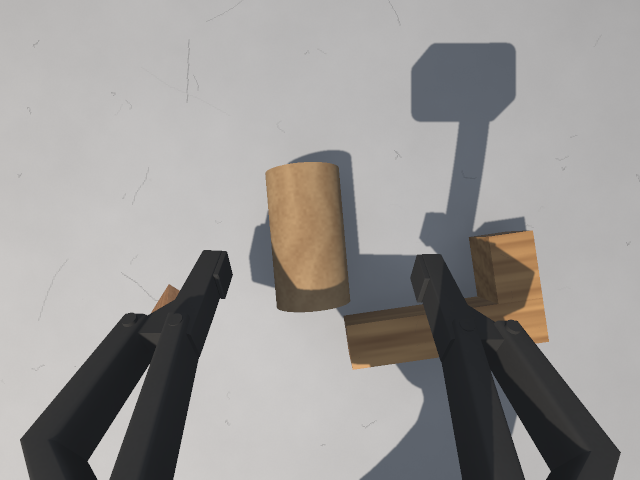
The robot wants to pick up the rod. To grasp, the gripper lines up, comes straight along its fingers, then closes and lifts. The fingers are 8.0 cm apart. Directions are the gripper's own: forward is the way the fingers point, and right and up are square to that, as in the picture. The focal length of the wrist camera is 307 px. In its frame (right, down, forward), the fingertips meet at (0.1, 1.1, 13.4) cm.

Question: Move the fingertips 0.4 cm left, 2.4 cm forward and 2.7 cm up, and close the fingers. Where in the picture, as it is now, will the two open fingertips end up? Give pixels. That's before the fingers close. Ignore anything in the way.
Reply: (224, 181) and (405, 184)

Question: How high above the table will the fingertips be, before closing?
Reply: 4.9 cm

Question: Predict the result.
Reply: The fingers miss it, and close on air.

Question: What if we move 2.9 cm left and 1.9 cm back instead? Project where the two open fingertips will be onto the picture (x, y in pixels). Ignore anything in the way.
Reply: (144, 294) and (347, 298)

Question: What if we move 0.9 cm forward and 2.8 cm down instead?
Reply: (244, 289) and (398, 291)
